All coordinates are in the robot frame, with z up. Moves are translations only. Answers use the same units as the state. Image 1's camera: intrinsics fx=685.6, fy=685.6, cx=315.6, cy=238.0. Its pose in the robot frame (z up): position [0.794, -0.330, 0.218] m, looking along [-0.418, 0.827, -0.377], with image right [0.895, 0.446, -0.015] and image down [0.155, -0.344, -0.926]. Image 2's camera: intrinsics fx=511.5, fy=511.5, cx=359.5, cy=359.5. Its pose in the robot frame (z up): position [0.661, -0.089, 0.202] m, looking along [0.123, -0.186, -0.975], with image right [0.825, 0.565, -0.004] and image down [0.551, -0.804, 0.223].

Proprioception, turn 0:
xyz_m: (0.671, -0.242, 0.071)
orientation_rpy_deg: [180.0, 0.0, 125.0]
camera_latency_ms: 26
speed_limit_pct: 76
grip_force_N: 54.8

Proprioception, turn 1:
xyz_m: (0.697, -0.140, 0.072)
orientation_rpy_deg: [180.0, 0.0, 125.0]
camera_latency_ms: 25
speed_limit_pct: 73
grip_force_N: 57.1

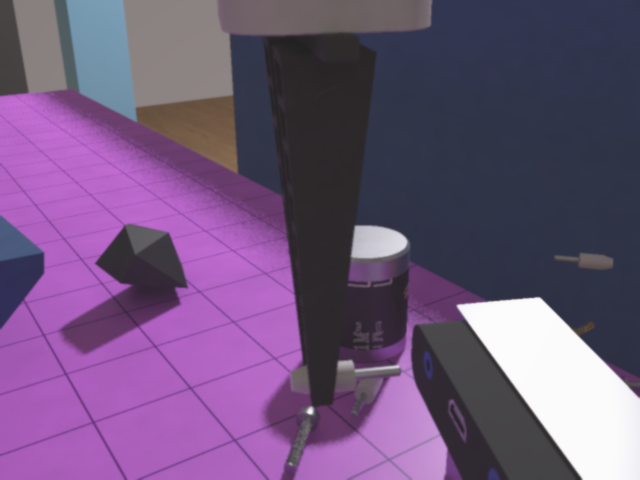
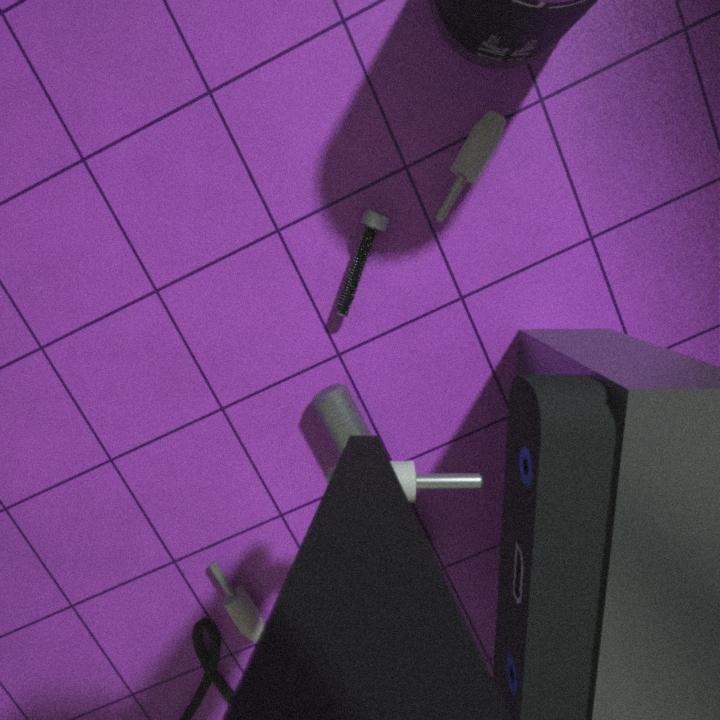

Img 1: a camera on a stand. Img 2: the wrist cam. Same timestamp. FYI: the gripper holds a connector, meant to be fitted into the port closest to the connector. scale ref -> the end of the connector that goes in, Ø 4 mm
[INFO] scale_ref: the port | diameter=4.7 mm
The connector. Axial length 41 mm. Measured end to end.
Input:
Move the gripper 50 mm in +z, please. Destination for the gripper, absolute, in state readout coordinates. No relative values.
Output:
(0.697, -0.140, 0.122)

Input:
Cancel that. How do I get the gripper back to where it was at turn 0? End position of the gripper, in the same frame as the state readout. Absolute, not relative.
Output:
(0.671, -0.242, 0.071)
